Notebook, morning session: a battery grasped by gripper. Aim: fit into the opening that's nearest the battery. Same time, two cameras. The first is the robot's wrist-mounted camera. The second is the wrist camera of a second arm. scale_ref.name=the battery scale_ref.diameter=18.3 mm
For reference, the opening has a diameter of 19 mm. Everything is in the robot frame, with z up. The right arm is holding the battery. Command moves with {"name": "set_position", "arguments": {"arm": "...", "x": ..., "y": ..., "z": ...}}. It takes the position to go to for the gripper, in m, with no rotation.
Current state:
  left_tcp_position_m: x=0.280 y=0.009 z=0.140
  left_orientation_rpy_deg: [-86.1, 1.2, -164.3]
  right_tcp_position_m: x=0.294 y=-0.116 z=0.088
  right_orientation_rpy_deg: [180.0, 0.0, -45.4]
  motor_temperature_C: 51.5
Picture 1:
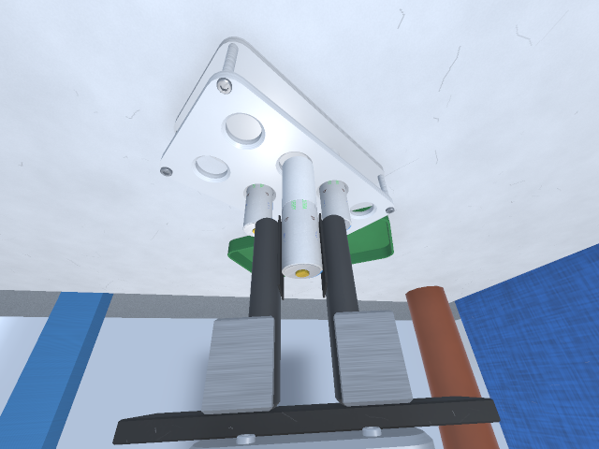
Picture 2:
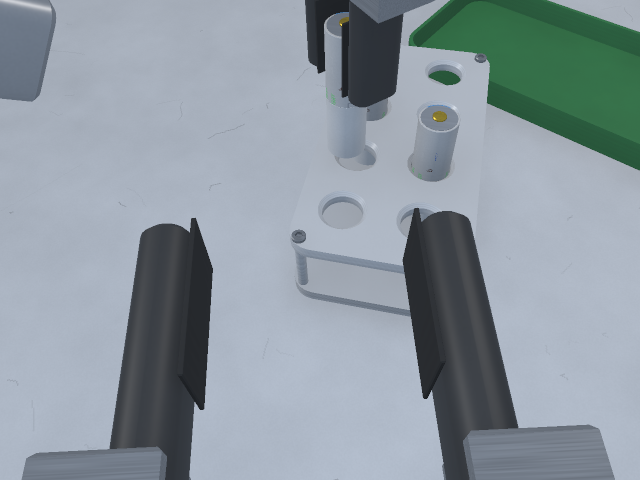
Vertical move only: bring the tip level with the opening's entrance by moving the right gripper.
{"name": "set_position", "arguments": {"arm": "right", "x": 0.294, "y": -0.116, "z": 0.081}}
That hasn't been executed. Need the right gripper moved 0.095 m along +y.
{"name": "set_position", "arguments": {"arm": "right", "x": 0.294, "y": -0.021, "z": 0.088}}
